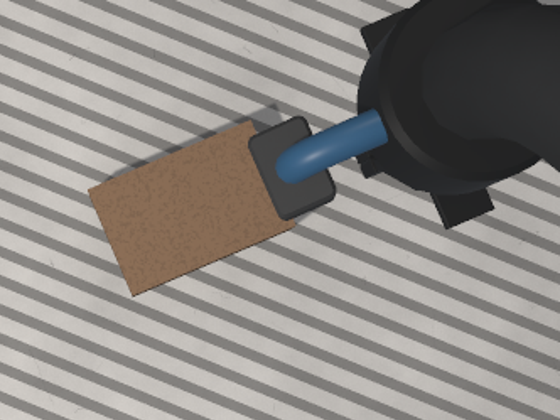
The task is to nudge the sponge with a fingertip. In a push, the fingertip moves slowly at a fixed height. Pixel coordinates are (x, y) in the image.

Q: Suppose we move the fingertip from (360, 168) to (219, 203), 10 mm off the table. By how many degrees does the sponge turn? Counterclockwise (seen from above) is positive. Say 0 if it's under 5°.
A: 0

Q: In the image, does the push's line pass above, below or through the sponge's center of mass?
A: Through it

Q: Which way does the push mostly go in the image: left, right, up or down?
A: left
